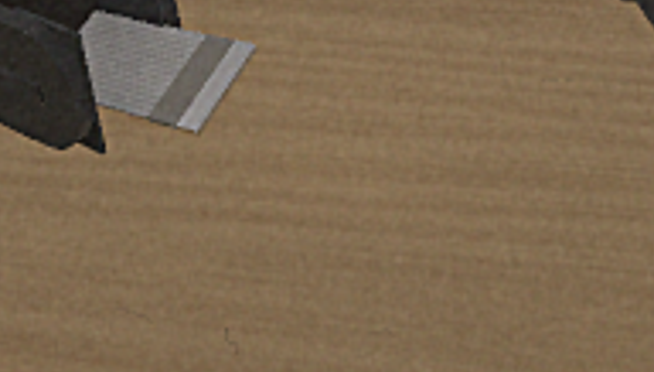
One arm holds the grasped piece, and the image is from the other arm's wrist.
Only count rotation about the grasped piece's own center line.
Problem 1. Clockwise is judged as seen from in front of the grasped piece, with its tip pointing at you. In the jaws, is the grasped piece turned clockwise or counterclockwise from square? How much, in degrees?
11 degrees counterclockwise
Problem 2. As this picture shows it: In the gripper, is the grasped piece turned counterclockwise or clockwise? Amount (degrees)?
11 degrees counterclockwise
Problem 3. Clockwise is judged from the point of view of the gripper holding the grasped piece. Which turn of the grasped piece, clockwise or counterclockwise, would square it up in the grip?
counterclockwise
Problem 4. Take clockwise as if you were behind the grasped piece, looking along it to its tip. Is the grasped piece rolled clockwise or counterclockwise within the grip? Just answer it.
clockwise
